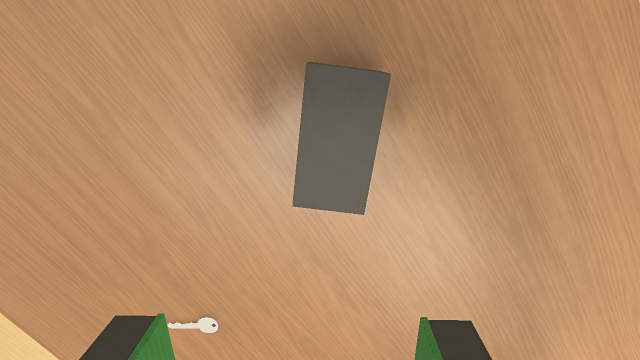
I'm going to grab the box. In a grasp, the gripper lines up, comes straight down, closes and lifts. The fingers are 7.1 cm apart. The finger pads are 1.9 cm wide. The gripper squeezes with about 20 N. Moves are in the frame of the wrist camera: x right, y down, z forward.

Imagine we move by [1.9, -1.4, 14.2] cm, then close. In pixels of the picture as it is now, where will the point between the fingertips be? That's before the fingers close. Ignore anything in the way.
[334, 223]

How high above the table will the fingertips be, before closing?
2.0 cm

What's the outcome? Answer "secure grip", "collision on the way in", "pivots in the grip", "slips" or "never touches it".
never touches it
